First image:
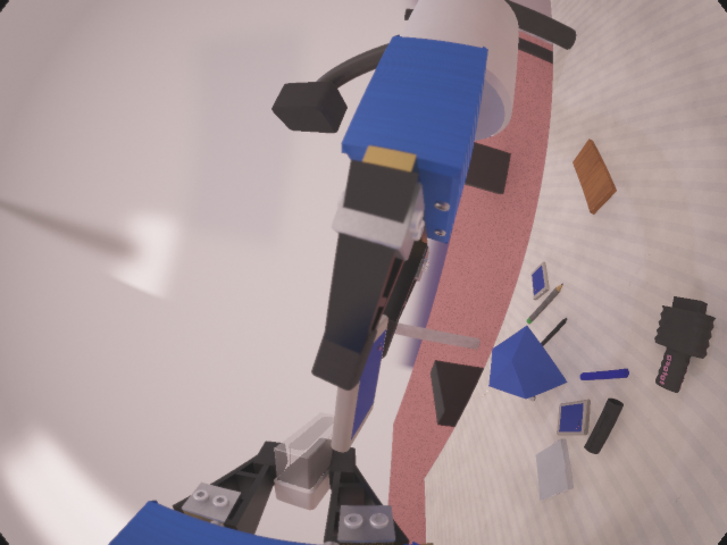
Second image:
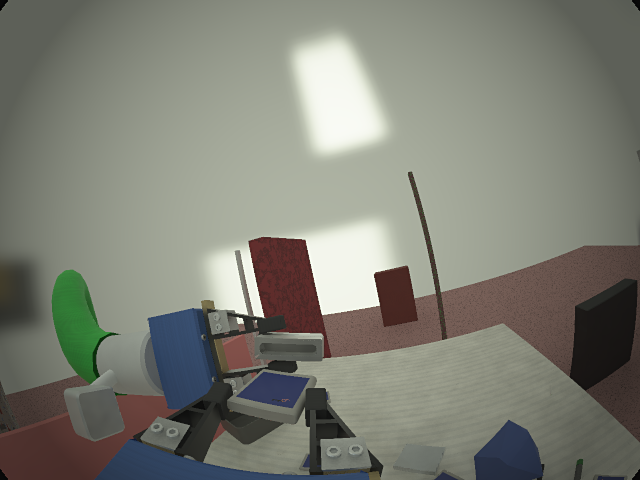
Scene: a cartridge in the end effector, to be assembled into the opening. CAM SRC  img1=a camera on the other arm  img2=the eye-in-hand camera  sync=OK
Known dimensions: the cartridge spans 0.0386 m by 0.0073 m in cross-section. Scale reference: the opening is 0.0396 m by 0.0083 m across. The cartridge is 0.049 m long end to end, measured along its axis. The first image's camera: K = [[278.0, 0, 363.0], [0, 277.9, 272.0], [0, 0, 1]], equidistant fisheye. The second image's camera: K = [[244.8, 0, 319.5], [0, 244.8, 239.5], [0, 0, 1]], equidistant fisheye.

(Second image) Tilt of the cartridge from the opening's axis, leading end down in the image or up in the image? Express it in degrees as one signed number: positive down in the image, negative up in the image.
-9

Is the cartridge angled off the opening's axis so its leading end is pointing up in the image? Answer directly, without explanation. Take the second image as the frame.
yes

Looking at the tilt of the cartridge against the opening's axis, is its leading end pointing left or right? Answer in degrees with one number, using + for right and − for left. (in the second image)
12

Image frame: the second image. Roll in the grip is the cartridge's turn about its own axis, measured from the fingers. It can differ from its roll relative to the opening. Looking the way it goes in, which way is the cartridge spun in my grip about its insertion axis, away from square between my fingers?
Clockwise

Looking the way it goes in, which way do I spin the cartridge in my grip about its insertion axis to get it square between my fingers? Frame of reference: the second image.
Counterclockwise

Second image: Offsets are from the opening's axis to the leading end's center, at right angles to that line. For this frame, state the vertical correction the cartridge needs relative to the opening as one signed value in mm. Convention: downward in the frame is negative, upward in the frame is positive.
+18 mm

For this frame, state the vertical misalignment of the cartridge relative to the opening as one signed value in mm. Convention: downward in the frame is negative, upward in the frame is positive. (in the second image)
-18 mm

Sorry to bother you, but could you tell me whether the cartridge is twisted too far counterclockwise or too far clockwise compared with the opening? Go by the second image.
Clockwise

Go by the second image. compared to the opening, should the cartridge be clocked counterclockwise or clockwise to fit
counterclockwise

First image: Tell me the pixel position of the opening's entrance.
(315, 431)

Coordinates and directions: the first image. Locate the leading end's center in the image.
(354, 426)

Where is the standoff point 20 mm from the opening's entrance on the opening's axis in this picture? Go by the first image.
(315, 392)

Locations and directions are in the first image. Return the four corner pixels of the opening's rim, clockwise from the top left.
(286, 446), (323, 415), (338, 418), (304, 451)

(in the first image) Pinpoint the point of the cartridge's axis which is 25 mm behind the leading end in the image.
(361, 379)

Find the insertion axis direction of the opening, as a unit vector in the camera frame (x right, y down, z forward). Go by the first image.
[-0.03, 0.99, -0.11]

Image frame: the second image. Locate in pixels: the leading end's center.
(288, 377)

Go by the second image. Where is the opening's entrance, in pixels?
(287, 349)

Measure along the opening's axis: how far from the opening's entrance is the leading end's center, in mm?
6 mm

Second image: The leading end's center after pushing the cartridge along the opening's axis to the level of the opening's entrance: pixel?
(289, 374)

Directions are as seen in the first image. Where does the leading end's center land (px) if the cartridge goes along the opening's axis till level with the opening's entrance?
(353, 437)

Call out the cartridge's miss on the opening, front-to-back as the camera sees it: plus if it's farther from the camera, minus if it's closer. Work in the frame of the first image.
-6 mm
